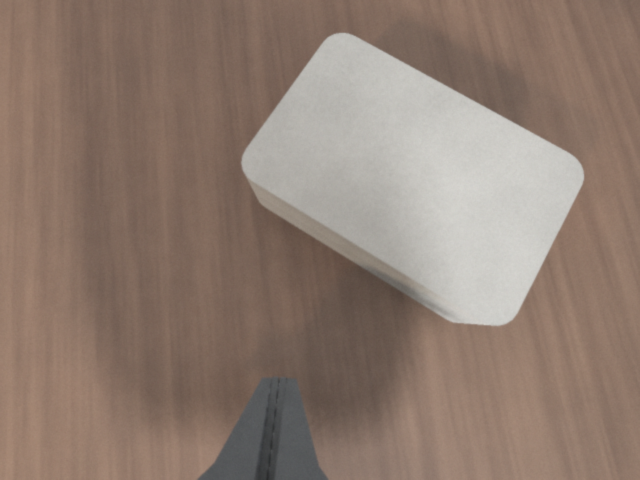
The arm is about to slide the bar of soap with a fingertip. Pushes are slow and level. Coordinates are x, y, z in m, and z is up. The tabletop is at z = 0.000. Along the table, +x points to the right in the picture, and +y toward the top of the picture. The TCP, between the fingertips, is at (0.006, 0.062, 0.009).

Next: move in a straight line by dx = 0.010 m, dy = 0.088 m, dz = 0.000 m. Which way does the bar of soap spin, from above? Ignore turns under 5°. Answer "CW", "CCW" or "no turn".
CW

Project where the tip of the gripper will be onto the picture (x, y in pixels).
(314, 119)

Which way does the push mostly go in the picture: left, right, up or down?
up
